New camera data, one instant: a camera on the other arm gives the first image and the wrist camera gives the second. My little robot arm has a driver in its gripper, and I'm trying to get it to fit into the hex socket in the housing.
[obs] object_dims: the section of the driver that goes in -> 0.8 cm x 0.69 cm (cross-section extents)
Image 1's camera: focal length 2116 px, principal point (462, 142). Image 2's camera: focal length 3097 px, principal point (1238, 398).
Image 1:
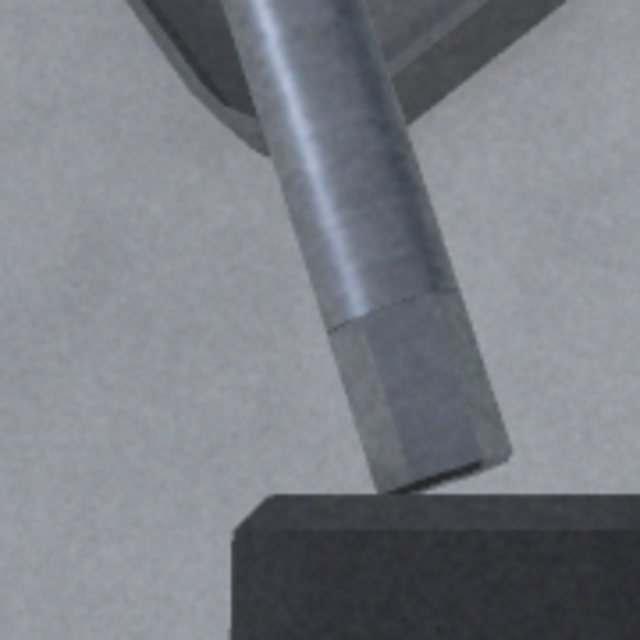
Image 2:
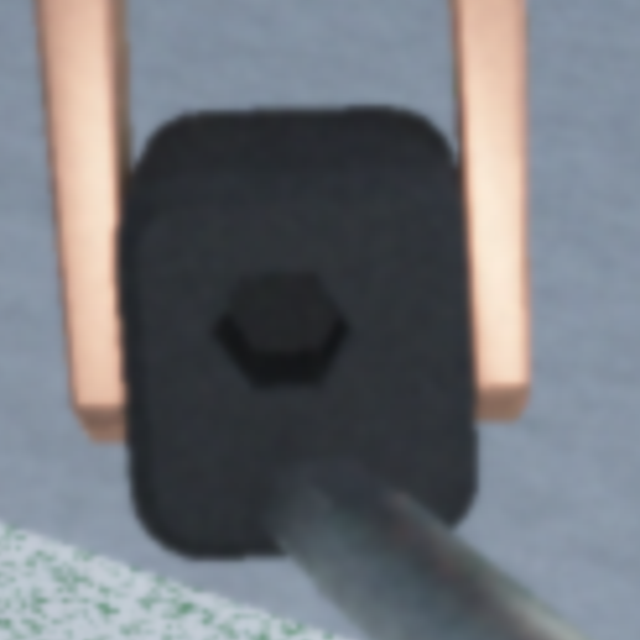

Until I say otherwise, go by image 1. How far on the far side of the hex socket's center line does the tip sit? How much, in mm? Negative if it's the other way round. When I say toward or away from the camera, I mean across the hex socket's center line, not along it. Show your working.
Image 1: tip at (448, 482), hex socket at (480, 498)
Image 2: tip at (319, 507), hex socket at (281, 332)
Let g be the gap along the axis, d the offset away from image 1's camera, and s the offset to the right in image 1
s ≈ -1.7 mm
In image 1 it looks 0.9 mm out along the axis: 1.0 g - 0.03 d = 0.9
In image 2 it looks 11.0 mm out along the axis: 0.24 g + 0.96 d + 0.15 s = 11.0
Solving: g = 1.2 mm, d = 11.4 mm
=> 11.4
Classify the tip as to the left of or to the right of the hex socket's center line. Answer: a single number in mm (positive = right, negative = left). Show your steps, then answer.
Tip at (448, 482), hex socket at (480, 498)
Gap along the axis ≈ 1.2 mm
Pushed straight in, it lands at (448, 504)
Its miss has a component of 32.2 px left
Scale that way ≈ 18.8 px/mm
Offset = 32.2 / 18.8 = 1.7 mm
=> -1.7
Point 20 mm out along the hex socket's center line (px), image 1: (479, 111)
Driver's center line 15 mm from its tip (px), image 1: (367, 230)
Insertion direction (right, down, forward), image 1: [0.00, 0.98, -0.19]
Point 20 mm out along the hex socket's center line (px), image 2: (273, 415)
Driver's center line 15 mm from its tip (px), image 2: (395, 571)
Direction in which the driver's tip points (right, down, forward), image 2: [-0.55, -0.23, 0.80]
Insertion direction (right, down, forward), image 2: [-0.26, -0.26, 0.93]
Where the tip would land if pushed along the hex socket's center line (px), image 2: (319, 501)
